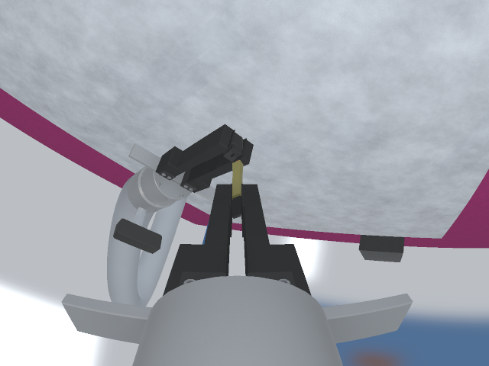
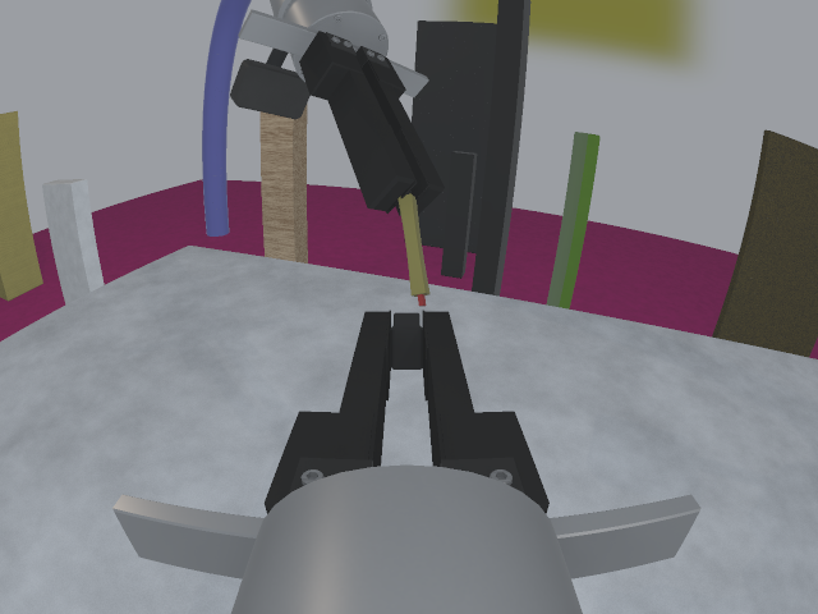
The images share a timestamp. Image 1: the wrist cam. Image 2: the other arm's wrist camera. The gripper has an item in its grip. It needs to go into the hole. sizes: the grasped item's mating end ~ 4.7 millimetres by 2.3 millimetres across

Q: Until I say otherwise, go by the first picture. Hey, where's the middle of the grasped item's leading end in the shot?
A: (237,161)
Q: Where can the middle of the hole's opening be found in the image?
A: (232,155)
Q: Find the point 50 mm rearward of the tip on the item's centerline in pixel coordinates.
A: (237,197)
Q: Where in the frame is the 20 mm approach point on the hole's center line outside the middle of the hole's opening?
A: (232,171)
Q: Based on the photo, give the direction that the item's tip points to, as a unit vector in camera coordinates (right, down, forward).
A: [-0.01, -0.62, 0.78]
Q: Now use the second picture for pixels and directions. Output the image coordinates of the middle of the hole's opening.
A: (406,312)
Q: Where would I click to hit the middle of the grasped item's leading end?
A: (422,305)
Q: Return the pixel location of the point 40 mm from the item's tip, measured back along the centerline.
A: (410,219)
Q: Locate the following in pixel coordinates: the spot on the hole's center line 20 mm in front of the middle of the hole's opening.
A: (406,267)
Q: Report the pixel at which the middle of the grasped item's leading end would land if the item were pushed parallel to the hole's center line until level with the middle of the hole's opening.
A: (422,312)
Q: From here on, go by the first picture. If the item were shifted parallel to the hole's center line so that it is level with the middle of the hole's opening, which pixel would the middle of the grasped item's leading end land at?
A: (237,159)
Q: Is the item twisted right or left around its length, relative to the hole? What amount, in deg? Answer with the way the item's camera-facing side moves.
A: Hard to tell from this view: probably between 3.0° left and 39.0° right. A closer look or another angle would help.
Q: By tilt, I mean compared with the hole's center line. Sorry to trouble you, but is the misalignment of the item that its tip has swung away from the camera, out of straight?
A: Yes
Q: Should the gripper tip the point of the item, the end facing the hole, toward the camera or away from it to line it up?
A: Toward the camera
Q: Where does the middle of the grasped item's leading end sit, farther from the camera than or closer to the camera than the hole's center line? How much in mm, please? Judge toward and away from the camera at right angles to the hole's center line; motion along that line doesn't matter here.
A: Farther, 4.5 mm
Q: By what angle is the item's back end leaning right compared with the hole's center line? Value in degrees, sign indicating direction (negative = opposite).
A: -0.8
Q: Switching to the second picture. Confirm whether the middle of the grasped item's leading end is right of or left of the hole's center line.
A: Right
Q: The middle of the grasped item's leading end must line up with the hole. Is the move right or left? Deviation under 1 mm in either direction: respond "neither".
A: Left
